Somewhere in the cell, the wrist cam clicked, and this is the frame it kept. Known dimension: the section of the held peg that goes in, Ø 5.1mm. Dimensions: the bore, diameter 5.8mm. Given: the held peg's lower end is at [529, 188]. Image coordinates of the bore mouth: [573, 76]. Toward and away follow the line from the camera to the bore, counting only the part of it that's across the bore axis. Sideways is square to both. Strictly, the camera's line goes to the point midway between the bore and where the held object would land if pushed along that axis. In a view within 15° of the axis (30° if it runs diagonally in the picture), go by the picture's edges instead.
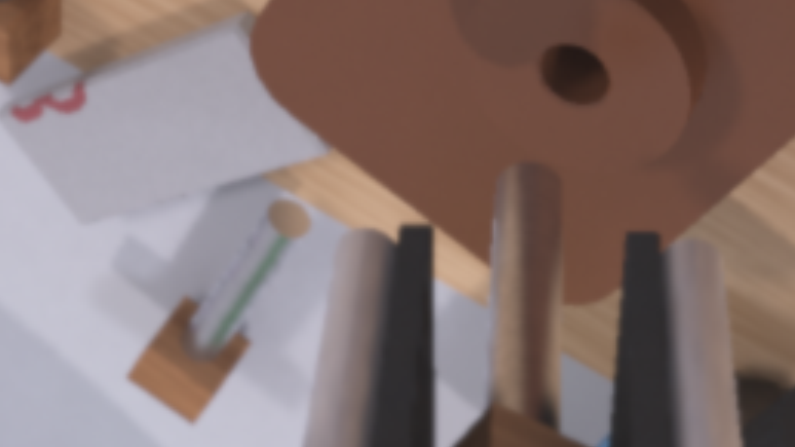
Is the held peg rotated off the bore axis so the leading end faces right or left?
Left

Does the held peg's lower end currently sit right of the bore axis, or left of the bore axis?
Right

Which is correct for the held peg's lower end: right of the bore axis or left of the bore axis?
Right

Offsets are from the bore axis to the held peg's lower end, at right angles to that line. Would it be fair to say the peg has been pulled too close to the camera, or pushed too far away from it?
pushed

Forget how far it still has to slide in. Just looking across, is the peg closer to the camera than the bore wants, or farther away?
farther away

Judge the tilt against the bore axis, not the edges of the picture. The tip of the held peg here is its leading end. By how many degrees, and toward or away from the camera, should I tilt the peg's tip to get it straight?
11 degrees, toward the camera.

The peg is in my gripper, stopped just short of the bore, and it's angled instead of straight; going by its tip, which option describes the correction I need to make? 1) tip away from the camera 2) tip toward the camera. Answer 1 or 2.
2

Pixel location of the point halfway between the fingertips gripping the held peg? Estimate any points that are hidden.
[524, 357]

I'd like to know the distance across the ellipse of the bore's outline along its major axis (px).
73 px

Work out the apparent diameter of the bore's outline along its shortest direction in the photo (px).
55 px

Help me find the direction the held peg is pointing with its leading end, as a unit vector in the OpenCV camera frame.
[0.05, -0.63, 0.78]

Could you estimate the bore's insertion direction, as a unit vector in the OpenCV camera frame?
[0.38, -0.62, 0.68]

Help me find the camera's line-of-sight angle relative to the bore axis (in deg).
41°

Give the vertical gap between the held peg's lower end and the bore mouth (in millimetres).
10.0 mm

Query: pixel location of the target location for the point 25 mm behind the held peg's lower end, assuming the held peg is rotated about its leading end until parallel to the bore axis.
[394, 418]

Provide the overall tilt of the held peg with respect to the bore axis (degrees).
20°
